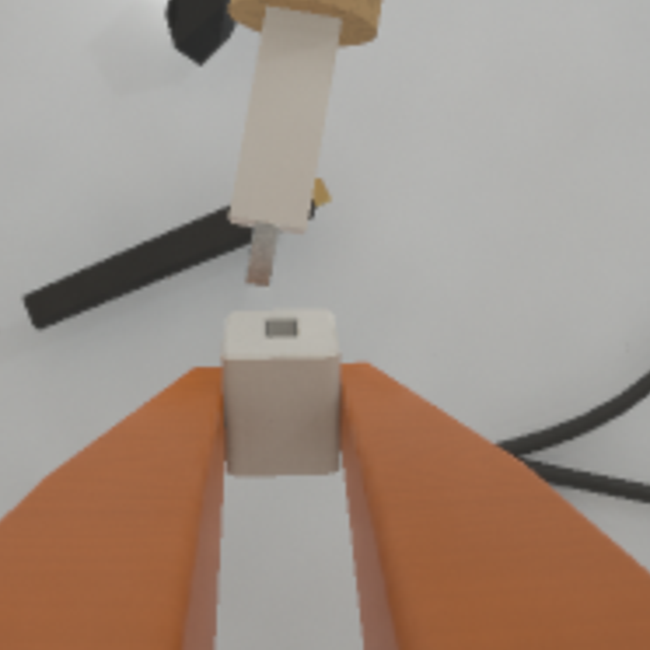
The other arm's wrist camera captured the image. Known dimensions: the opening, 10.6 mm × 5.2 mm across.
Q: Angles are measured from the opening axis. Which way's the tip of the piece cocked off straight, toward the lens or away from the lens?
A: Toward
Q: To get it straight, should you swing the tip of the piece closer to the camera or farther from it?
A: farther
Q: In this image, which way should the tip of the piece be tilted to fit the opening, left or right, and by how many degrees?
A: Right, 12 degrees
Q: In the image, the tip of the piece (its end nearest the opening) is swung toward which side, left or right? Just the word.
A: left
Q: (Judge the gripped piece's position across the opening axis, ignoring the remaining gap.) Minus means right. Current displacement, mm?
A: 3.7 mm
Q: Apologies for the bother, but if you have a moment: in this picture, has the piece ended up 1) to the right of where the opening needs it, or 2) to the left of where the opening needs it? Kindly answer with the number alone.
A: 2
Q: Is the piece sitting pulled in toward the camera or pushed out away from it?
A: Pulled in toward the camera, 7.5 mm.
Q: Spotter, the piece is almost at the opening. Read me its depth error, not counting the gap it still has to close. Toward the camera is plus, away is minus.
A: +7.5 mm
